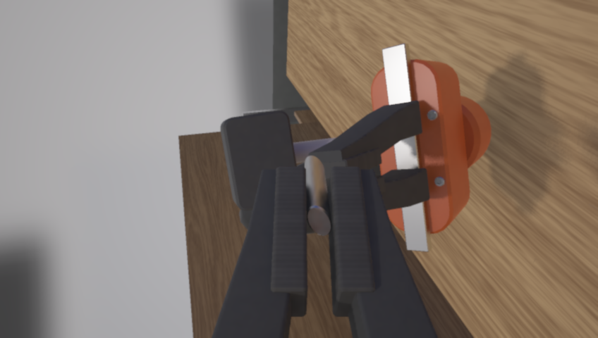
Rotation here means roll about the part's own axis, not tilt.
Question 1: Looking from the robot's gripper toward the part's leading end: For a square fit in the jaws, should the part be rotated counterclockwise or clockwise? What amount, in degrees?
clockwise, 24°
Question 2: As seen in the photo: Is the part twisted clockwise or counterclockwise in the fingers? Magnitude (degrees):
counterclockwise, 24°
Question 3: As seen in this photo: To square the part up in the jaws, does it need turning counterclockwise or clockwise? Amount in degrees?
clockwise, 24°
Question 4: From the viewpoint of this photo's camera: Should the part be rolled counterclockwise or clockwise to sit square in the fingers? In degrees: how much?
clockwise, 24°
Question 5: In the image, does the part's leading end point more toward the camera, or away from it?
away
